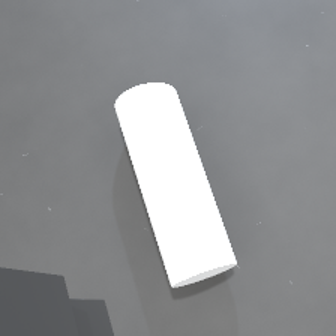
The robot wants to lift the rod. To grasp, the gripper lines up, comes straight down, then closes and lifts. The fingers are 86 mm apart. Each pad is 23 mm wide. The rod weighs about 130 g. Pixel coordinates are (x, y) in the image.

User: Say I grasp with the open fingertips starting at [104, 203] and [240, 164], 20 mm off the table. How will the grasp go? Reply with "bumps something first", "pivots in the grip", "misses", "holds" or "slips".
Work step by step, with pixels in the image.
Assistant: Way in: clear.
The fingers overlap it by 20 mm from their tips.
Width at the pads: 40 mm
Once gripped, the pads press on it about 5° from head-on.
Weight: about 130 g
Center of mass: [174, 183], 0 mm horizontally from the middle of where it's gripped
The pads can hold that.
Answer: holds
